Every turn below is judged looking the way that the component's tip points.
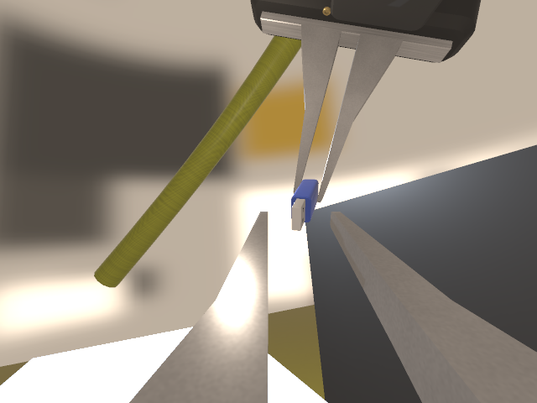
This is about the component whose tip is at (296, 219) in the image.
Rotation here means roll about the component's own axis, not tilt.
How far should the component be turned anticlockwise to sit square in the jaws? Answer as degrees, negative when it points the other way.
12
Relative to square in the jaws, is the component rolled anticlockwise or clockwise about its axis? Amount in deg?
12 degrees clockwise
